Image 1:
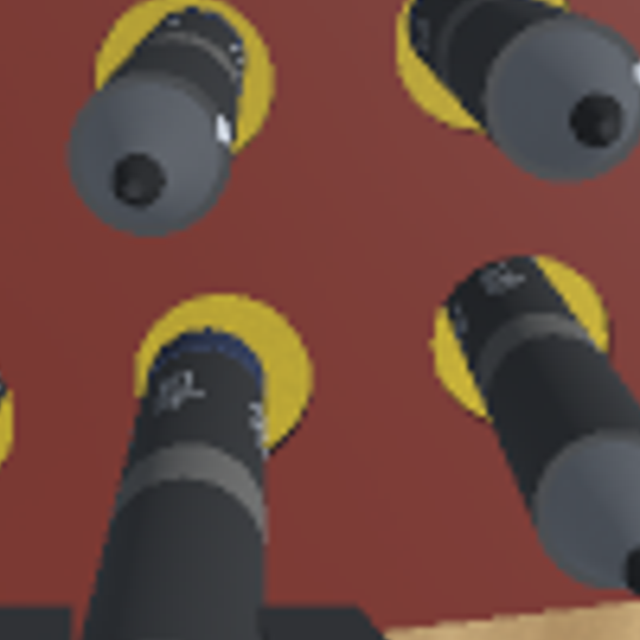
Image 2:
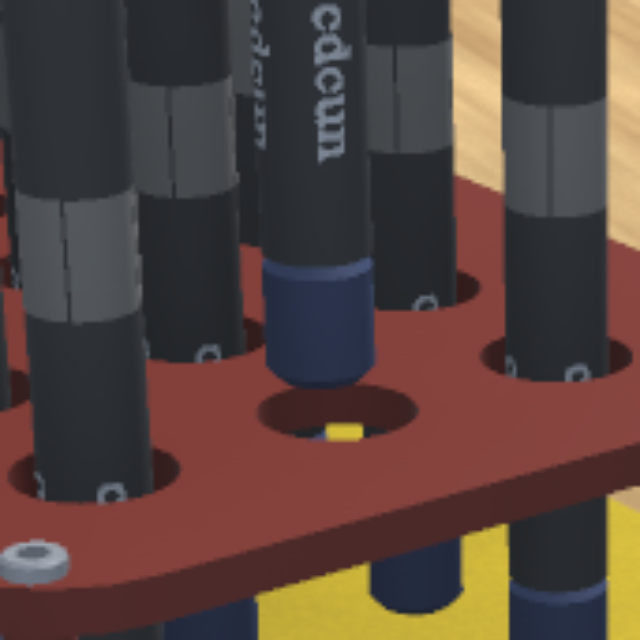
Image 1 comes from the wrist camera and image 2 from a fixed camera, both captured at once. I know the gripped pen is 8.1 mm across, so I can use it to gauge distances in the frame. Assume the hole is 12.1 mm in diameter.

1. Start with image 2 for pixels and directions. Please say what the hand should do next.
It's lined up and straight, so guide it straight in.
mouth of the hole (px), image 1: [222, 382]
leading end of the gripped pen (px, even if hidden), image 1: [206, 385]
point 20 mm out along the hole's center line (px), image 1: [217, 438]
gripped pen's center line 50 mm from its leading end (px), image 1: [184, 558]
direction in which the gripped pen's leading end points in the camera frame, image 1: [0.04, -0.13, 0.99]
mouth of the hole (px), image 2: [337, 410]
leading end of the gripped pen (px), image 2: [321, 375]
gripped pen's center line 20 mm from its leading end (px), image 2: [311, 115]
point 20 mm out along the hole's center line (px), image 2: [327, 153]
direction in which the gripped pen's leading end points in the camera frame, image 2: [-0.04, 0.91, 0.42]
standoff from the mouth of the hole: 2.9 mm
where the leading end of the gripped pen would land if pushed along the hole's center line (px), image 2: [322, 411]
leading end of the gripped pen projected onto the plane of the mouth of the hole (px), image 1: [207, 377]

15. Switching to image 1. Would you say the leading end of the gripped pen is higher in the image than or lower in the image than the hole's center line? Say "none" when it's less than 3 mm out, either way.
none

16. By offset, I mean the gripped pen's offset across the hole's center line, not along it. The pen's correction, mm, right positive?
1.0 mm

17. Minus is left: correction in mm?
1.0 mm
